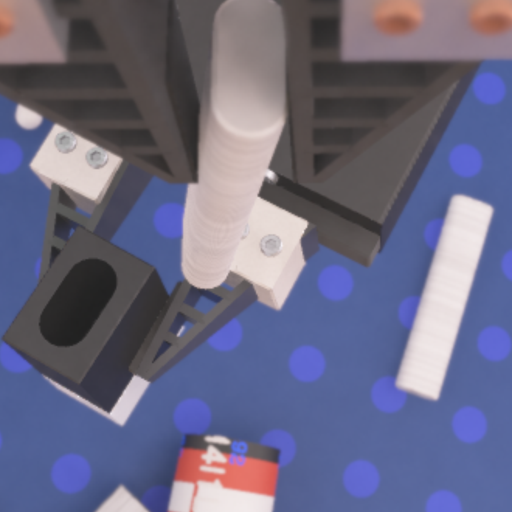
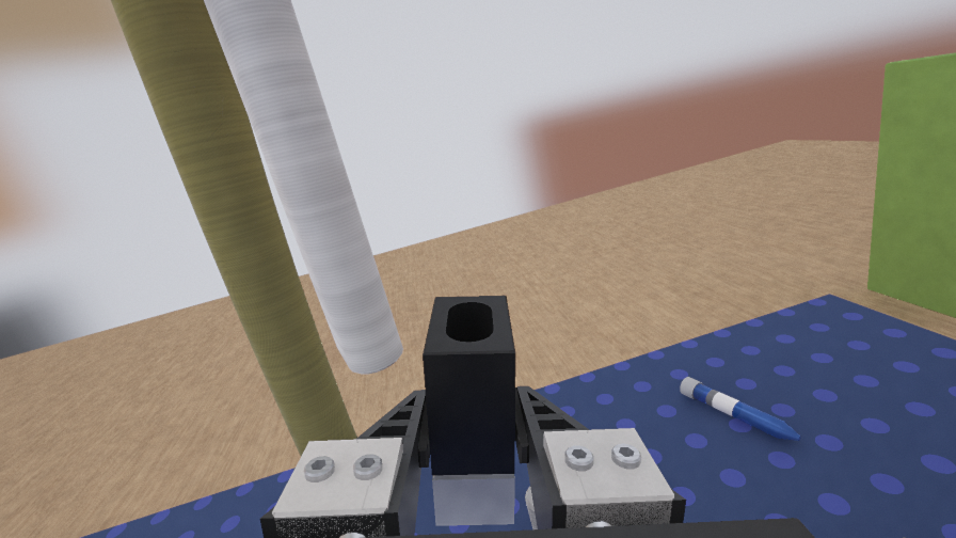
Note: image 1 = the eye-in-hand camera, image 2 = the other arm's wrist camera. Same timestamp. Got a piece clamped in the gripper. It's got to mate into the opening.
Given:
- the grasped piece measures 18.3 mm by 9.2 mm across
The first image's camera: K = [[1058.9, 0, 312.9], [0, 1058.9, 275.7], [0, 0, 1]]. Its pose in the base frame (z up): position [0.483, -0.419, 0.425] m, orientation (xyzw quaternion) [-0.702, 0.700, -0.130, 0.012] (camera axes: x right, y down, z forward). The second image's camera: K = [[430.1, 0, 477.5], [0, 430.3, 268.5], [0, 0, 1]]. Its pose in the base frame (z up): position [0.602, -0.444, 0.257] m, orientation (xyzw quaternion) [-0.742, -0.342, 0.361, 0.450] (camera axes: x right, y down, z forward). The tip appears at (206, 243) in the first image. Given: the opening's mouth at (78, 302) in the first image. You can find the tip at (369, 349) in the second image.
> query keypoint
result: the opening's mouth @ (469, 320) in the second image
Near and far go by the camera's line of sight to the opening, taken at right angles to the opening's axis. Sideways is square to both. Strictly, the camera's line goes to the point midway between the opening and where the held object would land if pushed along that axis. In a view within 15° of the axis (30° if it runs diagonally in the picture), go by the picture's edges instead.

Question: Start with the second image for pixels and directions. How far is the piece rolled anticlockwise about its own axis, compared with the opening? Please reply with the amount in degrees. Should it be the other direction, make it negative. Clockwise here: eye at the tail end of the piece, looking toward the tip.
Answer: 30
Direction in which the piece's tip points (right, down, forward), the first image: [-0.16, 0.22, 0.96]
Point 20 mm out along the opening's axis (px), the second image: (467, 235)
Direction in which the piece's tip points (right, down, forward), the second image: [0.21, 0.91, 0.35]
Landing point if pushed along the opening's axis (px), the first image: (209, 253)
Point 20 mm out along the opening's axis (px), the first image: (54, 270)
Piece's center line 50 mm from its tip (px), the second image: (258, 36)
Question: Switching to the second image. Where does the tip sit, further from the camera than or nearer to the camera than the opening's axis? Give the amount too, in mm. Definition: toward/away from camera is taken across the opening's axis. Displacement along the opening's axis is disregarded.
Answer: Nearer, 19 mm
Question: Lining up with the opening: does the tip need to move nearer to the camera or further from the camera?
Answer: Further
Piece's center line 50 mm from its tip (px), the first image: (226, 161)
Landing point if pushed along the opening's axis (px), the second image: (373, 377)
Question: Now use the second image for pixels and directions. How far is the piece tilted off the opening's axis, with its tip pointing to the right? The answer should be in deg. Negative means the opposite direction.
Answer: 11
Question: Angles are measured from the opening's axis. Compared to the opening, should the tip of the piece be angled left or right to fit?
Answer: Left.
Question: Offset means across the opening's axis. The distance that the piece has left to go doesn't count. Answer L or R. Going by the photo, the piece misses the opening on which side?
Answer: L
